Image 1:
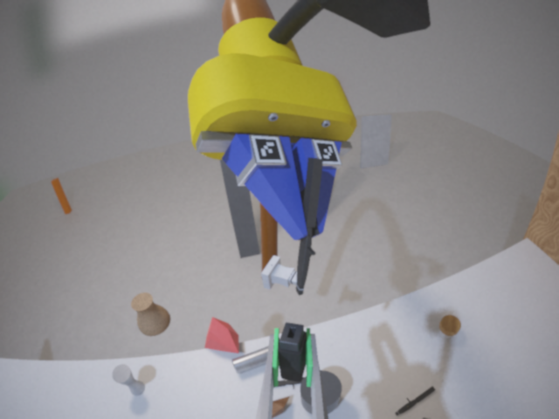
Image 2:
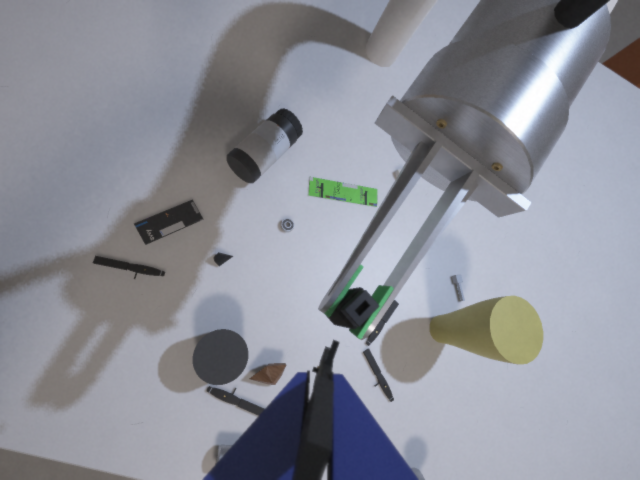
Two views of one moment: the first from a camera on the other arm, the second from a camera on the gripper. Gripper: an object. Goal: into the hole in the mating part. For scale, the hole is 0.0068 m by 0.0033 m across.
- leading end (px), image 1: [299, 293]
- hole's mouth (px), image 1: [291, 332]
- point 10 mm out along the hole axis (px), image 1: [291, 320]
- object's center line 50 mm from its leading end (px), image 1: [310, 206]
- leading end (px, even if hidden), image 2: [325, 353]
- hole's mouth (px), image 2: [362, 308]
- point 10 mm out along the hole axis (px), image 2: [370, 308]
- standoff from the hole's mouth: 4.7 mm
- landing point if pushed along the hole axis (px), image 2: [323, 352]
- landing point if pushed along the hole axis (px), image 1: [299, 298]

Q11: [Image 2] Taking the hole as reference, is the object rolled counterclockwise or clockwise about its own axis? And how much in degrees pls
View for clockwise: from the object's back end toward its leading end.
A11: counterclockwise, 29 degrees

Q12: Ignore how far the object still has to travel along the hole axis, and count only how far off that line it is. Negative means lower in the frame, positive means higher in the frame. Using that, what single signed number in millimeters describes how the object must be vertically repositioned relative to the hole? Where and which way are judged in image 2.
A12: +21.4 mm

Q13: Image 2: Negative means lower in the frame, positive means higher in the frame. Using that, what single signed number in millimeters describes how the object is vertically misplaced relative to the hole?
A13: -21.4 mm

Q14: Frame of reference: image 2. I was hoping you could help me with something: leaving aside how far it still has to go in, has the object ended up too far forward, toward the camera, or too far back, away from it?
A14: forward

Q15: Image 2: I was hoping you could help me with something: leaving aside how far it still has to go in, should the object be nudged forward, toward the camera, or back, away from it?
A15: back

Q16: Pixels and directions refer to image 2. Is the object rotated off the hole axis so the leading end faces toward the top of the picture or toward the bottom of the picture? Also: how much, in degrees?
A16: up, 11 degrees

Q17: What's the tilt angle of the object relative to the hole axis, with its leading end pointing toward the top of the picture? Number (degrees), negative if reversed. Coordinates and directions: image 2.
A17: 11

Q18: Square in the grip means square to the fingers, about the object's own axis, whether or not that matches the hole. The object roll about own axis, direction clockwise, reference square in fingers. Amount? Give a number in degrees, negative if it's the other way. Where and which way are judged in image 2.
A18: 17

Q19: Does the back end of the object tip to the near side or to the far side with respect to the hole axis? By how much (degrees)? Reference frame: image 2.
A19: near side, 13 degrees

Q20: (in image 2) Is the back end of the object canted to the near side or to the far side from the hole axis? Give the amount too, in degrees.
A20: near side, 13 degrees
